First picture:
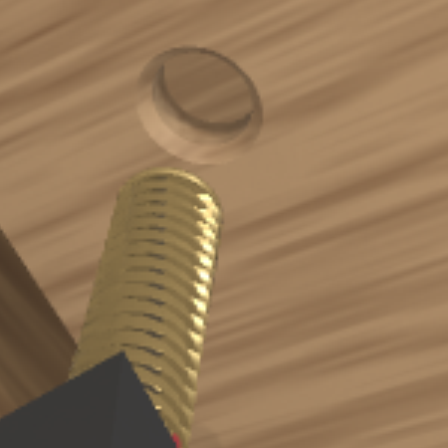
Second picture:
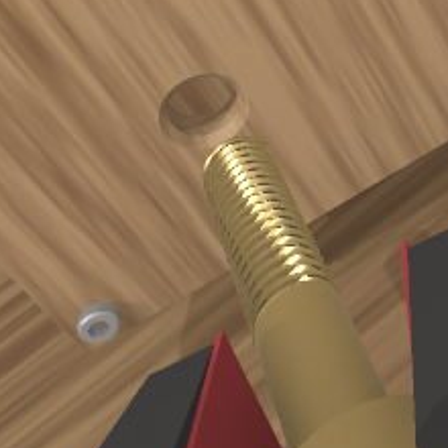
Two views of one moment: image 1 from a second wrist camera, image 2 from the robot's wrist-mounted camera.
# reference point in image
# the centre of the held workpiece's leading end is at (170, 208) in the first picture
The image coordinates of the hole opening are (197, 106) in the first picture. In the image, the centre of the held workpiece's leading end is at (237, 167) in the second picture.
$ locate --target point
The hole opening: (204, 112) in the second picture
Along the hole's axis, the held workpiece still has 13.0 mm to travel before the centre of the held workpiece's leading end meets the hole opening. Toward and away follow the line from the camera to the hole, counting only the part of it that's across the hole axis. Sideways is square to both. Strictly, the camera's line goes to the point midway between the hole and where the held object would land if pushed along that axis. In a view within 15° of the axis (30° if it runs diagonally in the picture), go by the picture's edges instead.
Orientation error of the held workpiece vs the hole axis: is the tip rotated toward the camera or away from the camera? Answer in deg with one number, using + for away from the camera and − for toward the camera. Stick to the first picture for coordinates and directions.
-2
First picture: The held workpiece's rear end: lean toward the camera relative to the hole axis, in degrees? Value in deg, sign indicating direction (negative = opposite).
-2
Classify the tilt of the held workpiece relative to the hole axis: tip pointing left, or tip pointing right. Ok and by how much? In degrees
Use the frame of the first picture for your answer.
Left, 9°
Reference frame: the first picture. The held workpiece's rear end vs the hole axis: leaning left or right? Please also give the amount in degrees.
Right, 9°
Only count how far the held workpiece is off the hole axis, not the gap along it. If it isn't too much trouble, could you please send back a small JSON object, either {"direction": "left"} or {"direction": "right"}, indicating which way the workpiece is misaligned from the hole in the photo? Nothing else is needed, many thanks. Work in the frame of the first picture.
{"direction": "right"}
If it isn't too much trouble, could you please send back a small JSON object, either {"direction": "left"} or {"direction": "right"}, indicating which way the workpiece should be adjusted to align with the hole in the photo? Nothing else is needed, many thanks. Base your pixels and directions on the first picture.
{"direction": "left"}
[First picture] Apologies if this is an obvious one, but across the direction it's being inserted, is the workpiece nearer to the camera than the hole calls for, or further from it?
further
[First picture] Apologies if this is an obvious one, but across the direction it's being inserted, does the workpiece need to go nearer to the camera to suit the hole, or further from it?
nearer
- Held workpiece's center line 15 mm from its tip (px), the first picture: (143, 333)
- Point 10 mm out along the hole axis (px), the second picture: (211, 159)
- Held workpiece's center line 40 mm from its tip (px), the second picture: (340, 425)
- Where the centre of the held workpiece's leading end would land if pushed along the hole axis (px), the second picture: (225, 106)
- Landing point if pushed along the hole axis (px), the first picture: (205, 134)
